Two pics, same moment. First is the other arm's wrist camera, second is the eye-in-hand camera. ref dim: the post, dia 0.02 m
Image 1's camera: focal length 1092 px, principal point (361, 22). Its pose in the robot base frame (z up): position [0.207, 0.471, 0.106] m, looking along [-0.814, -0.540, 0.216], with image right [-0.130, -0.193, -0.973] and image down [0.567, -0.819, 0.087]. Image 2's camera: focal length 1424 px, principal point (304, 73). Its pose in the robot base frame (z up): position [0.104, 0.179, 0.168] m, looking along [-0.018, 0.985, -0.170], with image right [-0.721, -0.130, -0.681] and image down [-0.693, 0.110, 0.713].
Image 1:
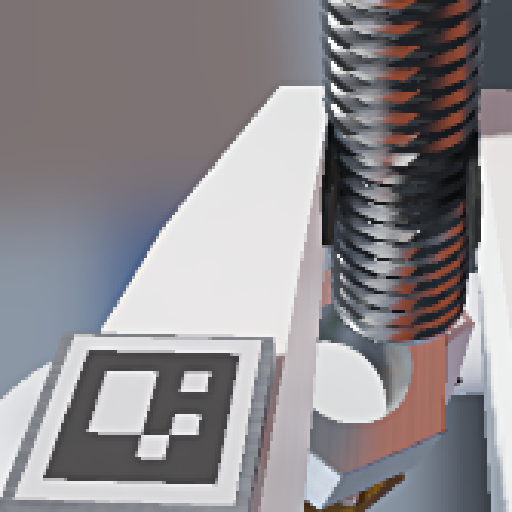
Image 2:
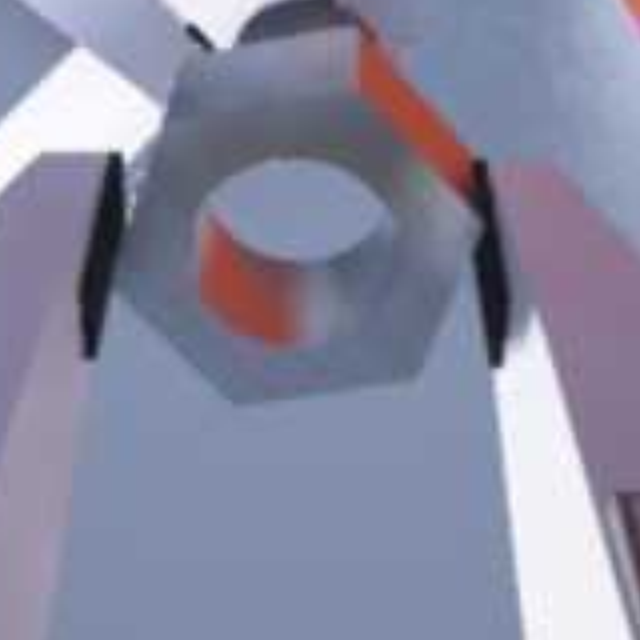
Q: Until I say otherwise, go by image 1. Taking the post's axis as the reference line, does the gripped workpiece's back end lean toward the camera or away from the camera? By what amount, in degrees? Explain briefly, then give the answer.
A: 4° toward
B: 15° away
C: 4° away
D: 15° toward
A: Leading end at (351, 360)
10 mm back along its center line: (337, 383)
If it were straight, that would be at (352, 398)
The difference has a component of 12.9 px away from the camera
At about 5.04 px/mm, that's 12.9 / 5.04 = 2.6 mm
Its back end leans asin(2.6 / 10) = 15° that way, so its leading end points toward the camera
Answer: B

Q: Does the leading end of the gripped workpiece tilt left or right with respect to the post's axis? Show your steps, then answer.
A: Leading end at (351, 360)
10 mm back along its center line: (337, 383)
If it were straight, that would be at (352, 398)
The difference has a component of 14.5 px left
At about 5.94 px/mm, that's 14.5 / 5.94 = 2.4 mm
Its back end leans asin(2.4 / 10) = 14° that way, so its leading end points right
Answer: Right

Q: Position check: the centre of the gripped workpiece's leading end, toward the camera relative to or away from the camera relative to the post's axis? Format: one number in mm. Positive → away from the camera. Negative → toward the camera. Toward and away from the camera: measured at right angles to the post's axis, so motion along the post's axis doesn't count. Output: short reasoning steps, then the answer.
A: Leading end at (351, 360), post at (399, 295)
Gap along the axis ≈ 24.6 mm
Pushed straight on, it lands at (348, 254)
Its miss has a component of 40.8 px away from the camera
Scale that way ≈ 5.19 px/mm
Offset = 40.8 / 5.19 = 7.9 mm
Answer: 7.9
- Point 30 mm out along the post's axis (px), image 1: (397, 423)
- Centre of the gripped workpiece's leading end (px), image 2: (298, 177)
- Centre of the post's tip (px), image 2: (305, 71)
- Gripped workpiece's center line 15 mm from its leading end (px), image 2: (294, 245)
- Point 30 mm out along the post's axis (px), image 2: (306, 78)
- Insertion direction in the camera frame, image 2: [0.00, -0.02, 1.00]
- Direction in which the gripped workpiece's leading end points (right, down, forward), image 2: [0.03, -0.37, 0.93]
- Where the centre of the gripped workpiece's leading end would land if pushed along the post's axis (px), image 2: (299, 158)
